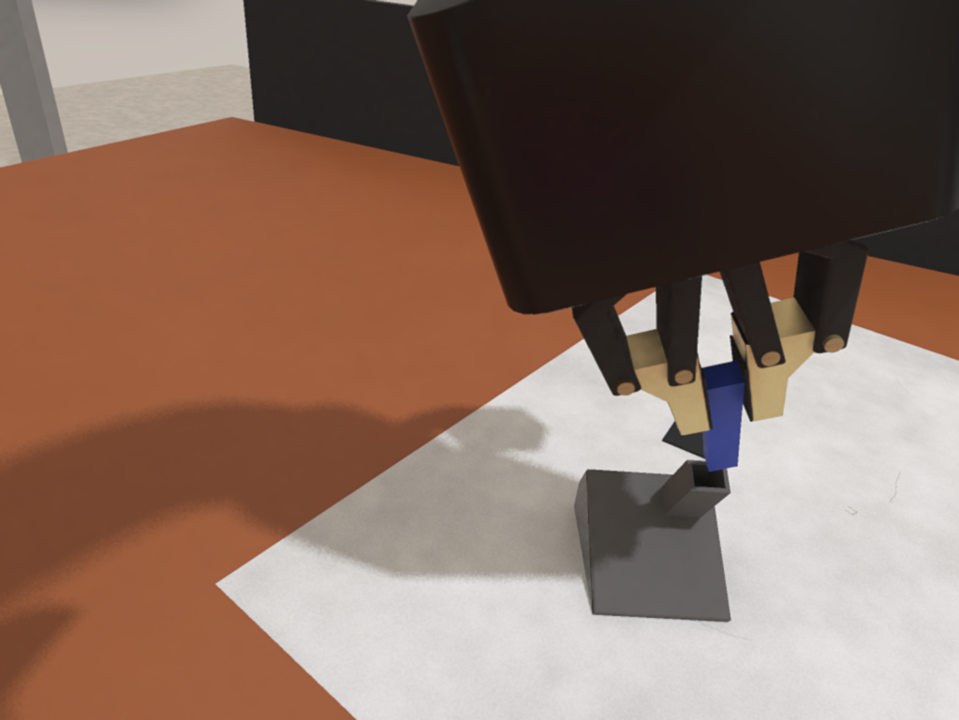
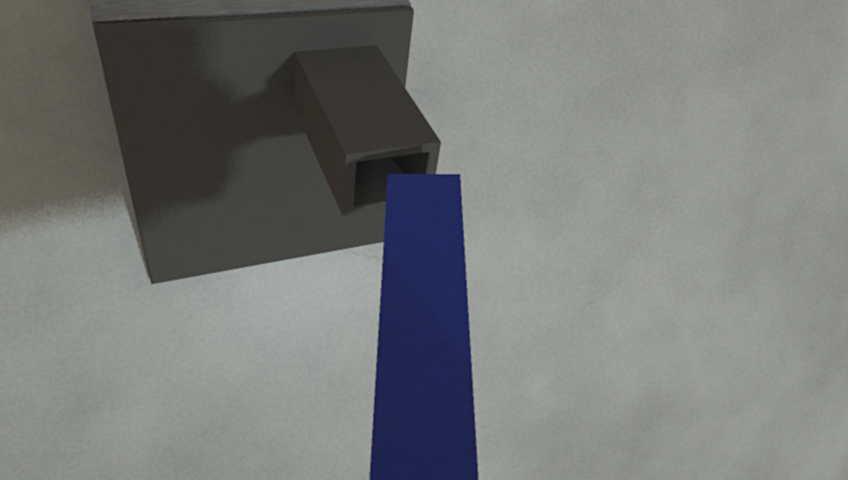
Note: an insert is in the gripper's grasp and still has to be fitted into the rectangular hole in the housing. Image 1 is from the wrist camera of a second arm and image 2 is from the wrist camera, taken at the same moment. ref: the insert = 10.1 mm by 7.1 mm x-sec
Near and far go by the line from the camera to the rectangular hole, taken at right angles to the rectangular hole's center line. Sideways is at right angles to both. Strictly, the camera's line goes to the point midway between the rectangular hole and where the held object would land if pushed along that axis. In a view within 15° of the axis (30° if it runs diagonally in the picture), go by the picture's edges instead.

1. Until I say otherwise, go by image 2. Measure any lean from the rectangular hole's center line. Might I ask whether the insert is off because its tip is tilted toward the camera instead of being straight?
No

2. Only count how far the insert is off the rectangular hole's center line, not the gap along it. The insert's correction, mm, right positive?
-3.2 mm

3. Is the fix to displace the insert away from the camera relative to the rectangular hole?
Yes

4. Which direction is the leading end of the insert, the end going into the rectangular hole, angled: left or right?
right

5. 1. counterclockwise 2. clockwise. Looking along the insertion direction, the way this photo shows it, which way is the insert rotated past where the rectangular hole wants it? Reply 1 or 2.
1

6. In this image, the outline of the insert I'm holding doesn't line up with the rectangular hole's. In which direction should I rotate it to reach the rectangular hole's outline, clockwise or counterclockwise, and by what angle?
Clockwise, 7°.

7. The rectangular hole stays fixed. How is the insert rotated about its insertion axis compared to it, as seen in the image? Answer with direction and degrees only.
counterclockwise 7 degrees
